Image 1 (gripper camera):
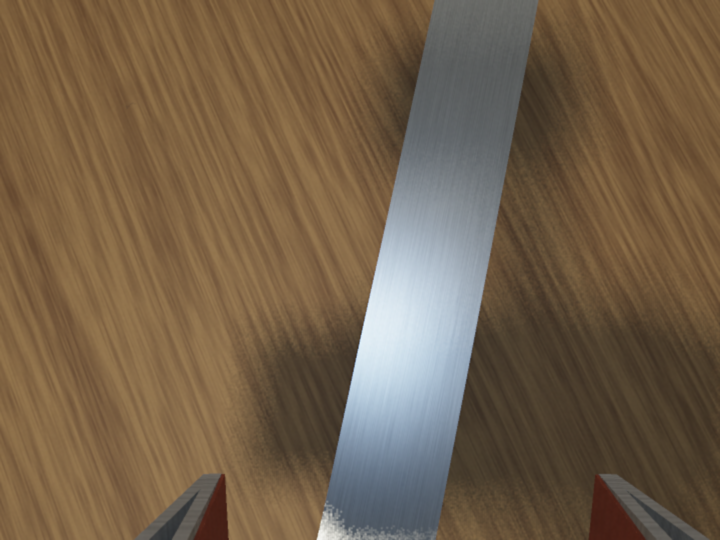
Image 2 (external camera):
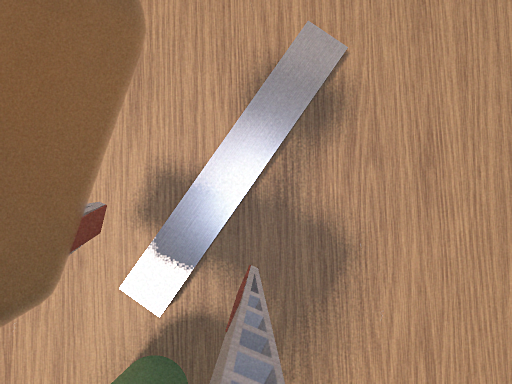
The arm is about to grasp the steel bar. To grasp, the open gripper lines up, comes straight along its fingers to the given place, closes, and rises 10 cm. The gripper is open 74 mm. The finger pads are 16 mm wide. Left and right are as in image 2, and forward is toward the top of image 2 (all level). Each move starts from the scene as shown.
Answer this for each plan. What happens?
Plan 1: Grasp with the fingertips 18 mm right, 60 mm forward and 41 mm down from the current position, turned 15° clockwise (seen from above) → It's held firmly, and lifts cleanly.
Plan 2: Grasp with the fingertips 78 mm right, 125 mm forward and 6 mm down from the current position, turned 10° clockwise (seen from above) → The fingers miss it, and close on air.
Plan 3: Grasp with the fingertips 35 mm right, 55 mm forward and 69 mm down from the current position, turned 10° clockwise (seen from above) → A finger hits the table on the way in.
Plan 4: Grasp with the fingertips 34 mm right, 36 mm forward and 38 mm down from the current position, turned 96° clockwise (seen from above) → A finger hits the steel bar on the way in.
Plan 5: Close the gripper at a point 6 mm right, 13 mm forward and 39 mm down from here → It swings in the fingers, since they grip too far from its center of mass.
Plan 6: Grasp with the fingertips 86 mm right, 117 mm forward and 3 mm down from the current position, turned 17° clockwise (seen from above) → The fingers miss it, and close on air.
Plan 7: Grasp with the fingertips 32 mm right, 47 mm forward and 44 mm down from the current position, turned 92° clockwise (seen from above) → A finger hits the steel bar on the way in.
